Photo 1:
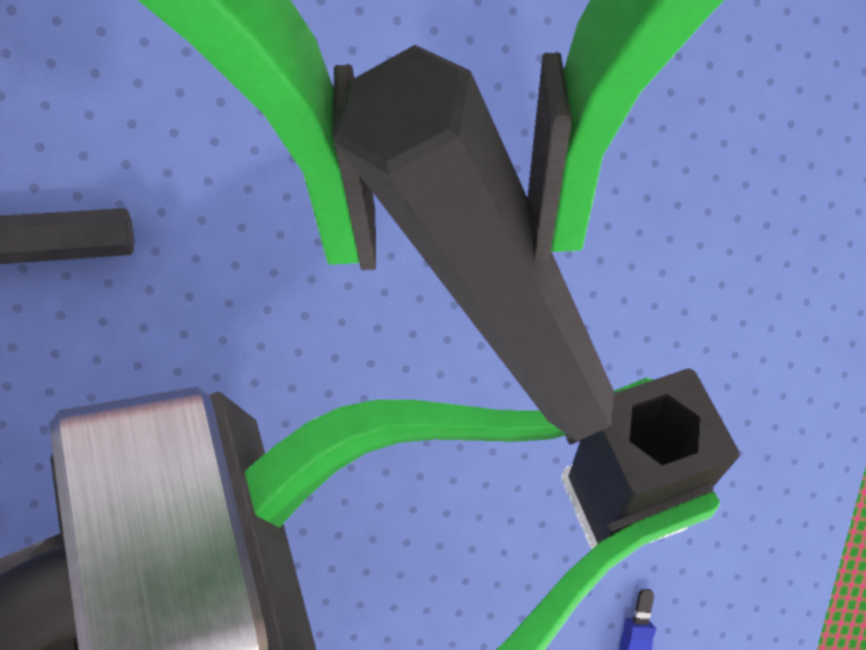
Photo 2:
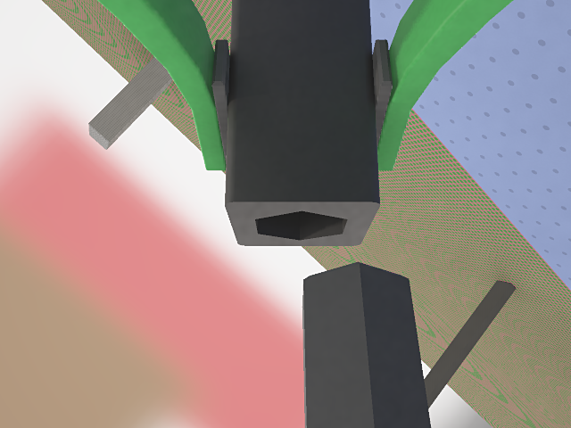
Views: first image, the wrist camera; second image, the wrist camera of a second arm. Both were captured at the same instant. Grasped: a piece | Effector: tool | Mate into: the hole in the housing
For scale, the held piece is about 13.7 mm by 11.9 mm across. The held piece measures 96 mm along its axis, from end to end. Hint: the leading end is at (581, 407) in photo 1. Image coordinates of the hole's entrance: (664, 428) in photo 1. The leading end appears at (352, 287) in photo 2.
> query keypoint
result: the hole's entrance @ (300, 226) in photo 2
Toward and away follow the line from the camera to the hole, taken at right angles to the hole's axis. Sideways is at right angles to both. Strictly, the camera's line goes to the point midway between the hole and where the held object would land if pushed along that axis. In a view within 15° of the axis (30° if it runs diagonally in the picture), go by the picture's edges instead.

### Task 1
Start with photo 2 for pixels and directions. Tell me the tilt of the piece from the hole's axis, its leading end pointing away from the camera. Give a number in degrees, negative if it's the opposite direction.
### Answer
18
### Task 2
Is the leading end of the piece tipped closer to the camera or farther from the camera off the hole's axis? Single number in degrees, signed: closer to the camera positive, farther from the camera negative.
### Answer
-18
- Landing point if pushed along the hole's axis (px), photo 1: (573, 431)
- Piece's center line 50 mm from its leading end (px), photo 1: (520, 304)
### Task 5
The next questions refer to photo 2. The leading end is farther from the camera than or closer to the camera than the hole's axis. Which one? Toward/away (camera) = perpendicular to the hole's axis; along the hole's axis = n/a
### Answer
Closer
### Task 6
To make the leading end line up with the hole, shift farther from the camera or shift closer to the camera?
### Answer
Farther
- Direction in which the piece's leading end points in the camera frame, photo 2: [0.00, -0.82, 0.57]
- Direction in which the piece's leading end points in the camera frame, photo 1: [0.32, 0.35, 0.88]
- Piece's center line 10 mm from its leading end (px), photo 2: (359, 370)
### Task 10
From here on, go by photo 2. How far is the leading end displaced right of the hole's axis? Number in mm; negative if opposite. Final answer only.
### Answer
6.8
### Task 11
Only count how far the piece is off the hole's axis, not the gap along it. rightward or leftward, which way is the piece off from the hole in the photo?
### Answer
rightward
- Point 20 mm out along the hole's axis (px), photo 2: (301, 359)
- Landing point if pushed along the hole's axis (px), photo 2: (349, 186)
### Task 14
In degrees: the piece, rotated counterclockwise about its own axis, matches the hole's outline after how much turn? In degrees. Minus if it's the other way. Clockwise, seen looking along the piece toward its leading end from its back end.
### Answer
0
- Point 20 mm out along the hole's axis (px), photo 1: (688, 388)
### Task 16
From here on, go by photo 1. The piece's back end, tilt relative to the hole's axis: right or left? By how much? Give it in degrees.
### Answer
Left, 12 deg
